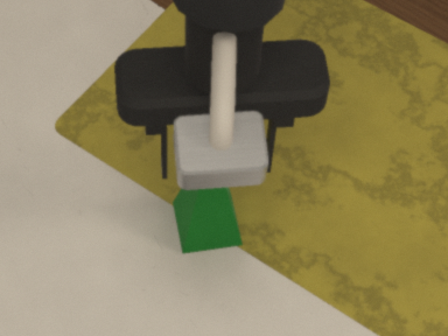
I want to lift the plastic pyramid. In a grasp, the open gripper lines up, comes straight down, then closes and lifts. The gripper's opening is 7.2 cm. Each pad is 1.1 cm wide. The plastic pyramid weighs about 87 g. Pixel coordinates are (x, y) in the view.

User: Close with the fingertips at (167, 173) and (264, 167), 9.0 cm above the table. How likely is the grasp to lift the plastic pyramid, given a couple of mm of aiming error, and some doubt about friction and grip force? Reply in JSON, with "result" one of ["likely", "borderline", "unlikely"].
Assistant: {"result": "borderline"}
